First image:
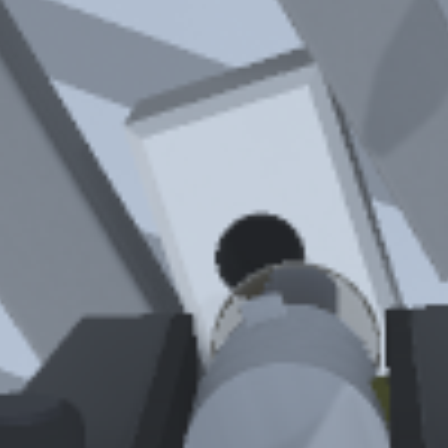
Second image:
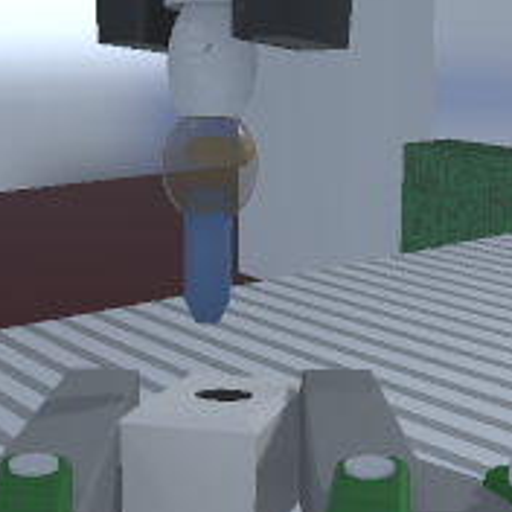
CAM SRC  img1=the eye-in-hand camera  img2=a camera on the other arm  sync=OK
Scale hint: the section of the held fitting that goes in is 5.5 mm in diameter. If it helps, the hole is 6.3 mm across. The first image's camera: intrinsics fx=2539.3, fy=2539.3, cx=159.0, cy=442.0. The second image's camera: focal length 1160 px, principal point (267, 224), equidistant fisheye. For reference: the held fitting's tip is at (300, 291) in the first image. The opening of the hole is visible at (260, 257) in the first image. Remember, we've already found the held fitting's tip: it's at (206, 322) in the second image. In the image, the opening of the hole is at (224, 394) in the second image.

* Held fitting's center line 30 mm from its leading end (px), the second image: (212, 68)
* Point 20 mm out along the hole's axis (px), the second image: (227, 225)
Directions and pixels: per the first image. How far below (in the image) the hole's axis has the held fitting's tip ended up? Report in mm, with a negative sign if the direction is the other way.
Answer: 0.9
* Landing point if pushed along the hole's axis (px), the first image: (302, 269)
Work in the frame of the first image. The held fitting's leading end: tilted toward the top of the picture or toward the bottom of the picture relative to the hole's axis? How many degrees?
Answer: 0°
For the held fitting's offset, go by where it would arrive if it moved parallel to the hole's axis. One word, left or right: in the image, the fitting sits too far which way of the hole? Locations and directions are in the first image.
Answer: right
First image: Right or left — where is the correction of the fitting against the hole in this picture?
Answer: Left
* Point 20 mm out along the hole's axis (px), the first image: (251, 312)
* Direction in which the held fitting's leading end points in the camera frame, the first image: [0.07, -0.26, 0.96]
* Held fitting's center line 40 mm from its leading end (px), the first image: (289, 430)
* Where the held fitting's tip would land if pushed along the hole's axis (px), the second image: (205, 390)
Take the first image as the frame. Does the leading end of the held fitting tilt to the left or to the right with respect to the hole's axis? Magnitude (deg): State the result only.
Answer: 0°
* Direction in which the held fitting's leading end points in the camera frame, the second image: [-0.02, 1.00, 0.06]
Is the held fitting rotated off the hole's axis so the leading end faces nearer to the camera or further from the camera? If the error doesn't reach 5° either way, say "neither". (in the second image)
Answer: neither
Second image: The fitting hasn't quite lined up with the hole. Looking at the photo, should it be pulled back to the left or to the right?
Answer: It should be pulled back to the right.
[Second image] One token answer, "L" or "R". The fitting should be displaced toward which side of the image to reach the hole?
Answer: R
